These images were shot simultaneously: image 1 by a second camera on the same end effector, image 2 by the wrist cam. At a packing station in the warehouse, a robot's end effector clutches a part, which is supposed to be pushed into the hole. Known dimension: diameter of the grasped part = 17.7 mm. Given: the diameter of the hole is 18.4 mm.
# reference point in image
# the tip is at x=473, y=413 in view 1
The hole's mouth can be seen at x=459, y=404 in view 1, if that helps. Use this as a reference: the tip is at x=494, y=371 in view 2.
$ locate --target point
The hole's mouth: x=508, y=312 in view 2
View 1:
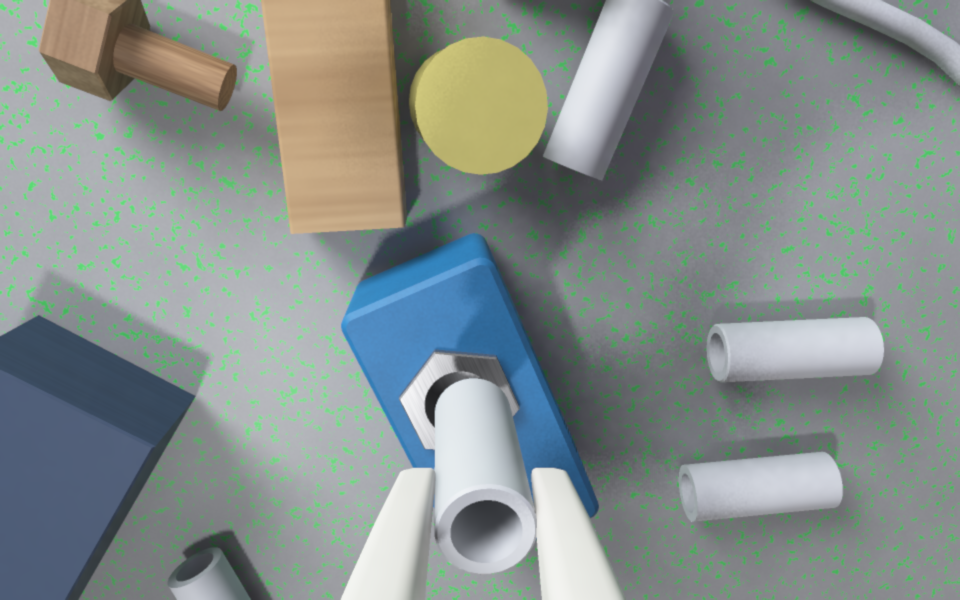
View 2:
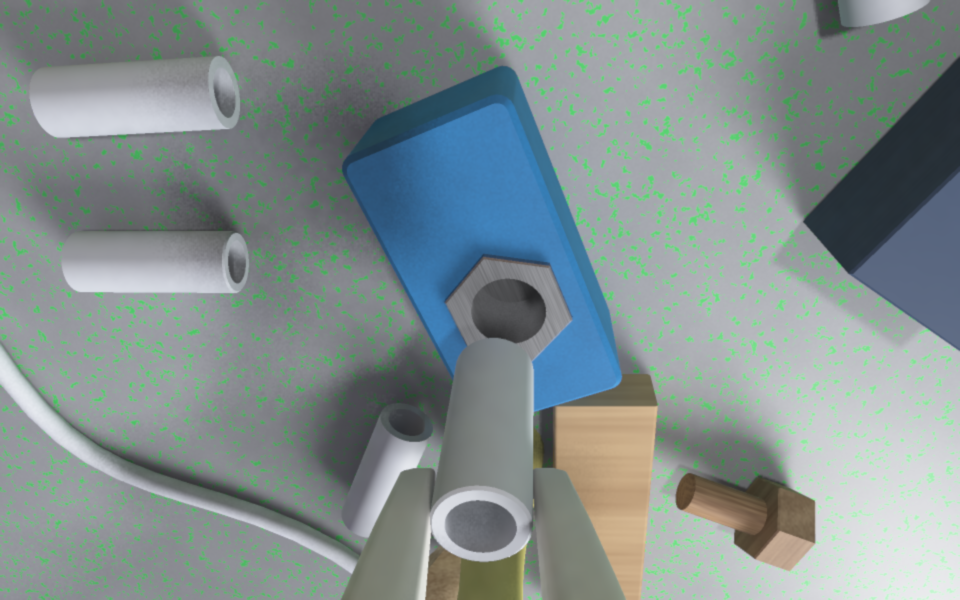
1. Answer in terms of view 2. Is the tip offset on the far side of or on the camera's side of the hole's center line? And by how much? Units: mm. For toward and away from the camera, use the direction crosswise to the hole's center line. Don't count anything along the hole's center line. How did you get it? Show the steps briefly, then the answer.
View 2: tip at x=494, y=371, hole at x=508, y=312
View 1: tip at x=473, y=413, hole at x=459, y=404
Let g be the gap along the axis, d the offset away from view 2's camera, and s the offset to the right in view 2
s ≈ -2.2 mm
In view 2 it looks 13.5 mm out along the axis: 0.5 g + 0.87 d + 0.01 s = 13.5
In view 1 it looks 2.3 mm out along the axis: 0.42 g - 0.9 d - 0.1 s = 2.3
Solving: g = 17.1 mm, d = 5.7 mm
So: Far side, 5.7 mm
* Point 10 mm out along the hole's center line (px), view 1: x=461, y=421
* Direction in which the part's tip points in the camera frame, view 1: [-0.06, -0.28, 0.96]
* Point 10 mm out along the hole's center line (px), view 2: x=507, y=333
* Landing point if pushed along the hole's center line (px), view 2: x=497, y=331
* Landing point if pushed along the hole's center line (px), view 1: x=469, y=384
